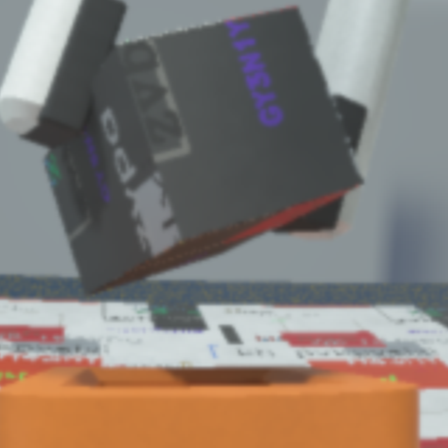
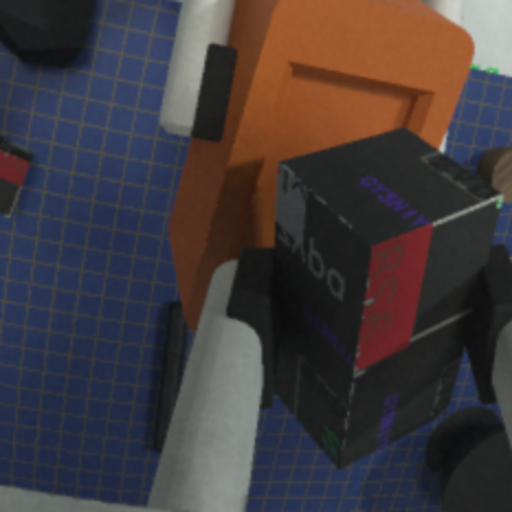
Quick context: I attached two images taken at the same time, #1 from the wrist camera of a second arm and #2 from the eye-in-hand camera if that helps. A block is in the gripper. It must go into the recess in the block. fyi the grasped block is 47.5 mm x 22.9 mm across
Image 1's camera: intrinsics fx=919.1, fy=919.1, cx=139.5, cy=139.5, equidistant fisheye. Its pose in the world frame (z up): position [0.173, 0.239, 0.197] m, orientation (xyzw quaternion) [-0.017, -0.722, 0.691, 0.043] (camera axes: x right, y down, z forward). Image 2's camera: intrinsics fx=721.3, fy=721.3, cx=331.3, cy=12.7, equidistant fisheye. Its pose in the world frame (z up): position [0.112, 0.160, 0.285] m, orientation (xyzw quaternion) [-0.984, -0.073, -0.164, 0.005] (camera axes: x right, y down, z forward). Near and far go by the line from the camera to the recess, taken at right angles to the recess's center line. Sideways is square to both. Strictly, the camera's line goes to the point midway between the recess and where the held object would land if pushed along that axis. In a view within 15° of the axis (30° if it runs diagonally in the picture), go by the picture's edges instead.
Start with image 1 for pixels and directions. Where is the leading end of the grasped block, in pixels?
(205, 249)

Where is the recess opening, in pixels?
(190, 375)

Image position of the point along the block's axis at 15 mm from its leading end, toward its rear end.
(168, 142)

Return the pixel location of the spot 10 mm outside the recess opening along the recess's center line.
(189, 296)

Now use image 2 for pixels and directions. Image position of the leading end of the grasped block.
(332, 265)

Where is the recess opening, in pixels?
(319, 210)

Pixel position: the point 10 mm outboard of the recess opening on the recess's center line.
(335, 239)

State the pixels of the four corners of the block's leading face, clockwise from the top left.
(277, 161), (403, 126), (371, 340), (268, 383)

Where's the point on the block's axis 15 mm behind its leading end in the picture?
(387, 319)

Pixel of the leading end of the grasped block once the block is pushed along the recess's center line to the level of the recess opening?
(306, 216)

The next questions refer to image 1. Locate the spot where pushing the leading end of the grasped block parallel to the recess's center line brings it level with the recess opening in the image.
(205, 374)

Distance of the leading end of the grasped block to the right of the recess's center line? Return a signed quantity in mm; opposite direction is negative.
2

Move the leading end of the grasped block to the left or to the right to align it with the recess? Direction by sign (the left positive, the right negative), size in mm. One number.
2

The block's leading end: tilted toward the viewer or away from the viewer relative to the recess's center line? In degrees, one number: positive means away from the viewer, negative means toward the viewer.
1

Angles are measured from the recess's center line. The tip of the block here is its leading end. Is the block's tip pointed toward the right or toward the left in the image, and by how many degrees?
Toward the right, 18°

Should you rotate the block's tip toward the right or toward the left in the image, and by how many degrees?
Toward the left, 18°

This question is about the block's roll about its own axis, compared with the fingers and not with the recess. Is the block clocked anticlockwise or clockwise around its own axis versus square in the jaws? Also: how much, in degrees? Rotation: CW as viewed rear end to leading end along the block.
clockwise, 5°

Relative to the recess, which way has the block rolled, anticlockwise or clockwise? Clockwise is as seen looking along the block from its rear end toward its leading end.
anticlockwise

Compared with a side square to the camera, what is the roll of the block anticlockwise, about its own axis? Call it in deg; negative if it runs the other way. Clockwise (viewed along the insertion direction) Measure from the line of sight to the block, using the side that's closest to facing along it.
21

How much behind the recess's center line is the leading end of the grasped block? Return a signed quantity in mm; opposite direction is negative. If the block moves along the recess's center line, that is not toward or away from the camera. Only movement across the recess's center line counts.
2

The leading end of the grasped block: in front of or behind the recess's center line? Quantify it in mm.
behind, 2 mm

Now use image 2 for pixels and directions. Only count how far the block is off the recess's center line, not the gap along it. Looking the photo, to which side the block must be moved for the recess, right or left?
Right
